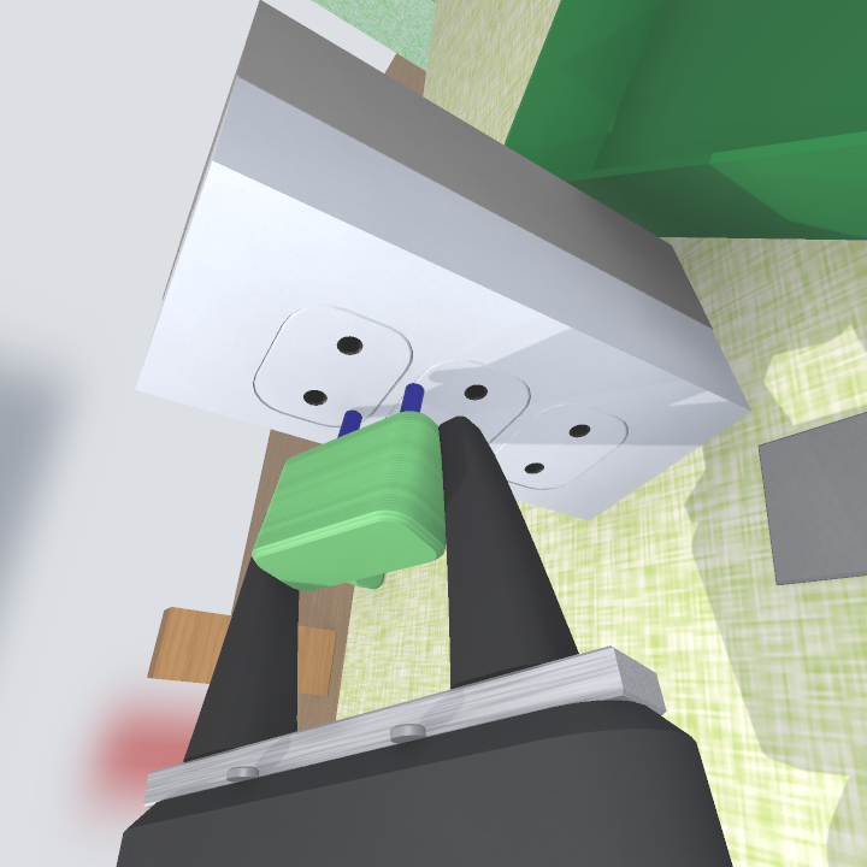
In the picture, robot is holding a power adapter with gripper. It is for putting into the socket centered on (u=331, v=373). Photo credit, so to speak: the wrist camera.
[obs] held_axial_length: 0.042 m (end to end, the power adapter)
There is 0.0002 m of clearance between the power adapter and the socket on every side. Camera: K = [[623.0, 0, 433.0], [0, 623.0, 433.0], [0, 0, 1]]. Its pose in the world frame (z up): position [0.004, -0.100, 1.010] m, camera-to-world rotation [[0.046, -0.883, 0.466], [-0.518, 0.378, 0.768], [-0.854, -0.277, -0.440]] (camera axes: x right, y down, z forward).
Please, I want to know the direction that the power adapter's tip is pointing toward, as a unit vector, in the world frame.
[0.97, 0.14, -0.19]
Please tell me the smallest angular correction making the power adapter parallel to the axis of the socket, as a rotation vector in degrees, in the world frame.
[2, -11, 4]
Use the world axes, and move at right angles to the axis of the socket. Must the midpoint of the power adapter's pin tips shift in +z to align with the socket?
Yes
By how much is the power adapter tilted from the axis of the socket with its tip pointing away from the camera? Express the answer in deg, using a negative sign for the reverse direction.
1
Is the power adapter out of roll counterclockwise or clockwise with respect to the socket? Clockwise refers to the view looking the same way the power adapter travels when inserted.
Clockwise
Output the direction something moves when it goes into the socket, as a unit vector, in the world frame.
[0.98, 0.21, 0.00]
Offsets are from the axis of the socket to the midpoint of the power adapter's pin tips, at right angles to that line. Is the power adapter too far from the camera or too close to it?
Too far from the camera, by 7.5 mm.
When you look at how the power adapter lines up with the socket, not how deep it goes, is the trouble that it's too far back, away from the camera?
Yes
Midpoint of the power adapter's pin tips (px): (383, 402)
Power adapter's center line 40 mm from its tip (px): (344, 550)
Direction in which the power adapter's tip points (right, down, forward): [0.14, -0.75, 0.64]
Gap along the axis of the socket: 1.8 mm
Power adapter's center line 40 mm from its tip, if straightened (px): (386, 556)
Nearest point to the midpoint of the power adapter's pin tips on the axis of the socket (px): (331, 378)
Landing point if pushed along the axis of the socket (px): (383, 396)
